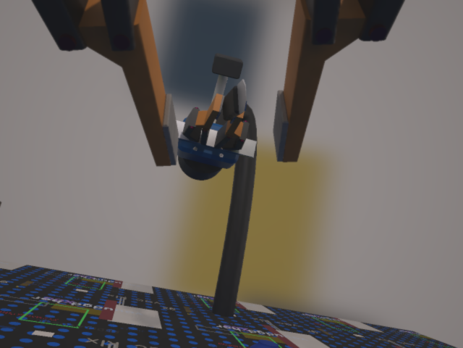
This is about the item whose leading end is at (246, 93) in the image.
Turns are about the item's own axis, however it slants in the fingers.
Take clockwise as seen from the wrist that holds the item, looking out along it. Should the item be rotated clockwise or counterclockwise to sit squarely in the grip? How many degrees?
18° counterclockwise
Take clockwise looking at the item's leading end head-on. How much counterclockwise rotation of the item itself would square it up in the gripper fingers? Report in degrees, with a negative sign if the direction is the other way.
-18
